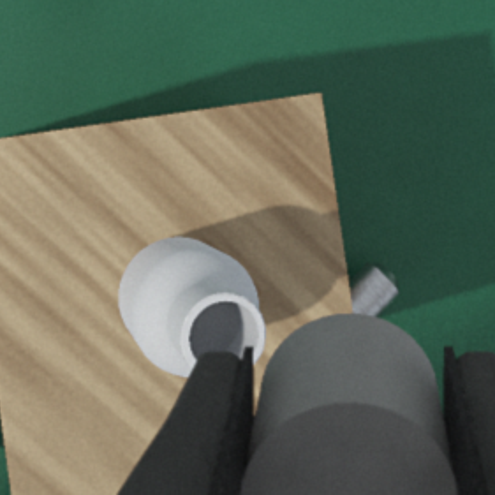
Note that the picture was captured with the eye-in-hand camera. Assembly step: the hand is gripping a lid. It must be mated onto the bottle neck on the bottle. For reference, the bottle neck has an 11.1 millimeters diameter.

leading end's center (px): [348, 396]
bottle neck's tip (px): [224, 336]
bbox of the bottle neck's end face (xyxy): [180, 293, 266, 380]
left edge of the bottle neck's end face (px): [180, 338]
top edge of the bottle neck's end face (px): [224, 292]
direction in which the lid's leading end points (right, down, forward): [0.00, -0.14, 0.99]
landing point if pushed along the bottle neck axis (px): [253, 326]

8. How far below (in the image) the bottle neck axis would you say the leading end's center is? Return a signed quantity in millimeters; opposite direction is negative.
-1.0

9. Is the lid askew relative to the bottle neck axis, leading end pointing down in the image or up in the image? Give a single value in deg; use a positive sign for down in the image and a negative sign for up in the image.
-12

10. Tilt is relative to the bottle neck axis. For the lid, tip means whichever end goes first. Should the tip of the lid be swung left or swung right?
It should be swung left.

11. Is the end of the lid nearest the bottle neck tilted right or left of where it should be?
right
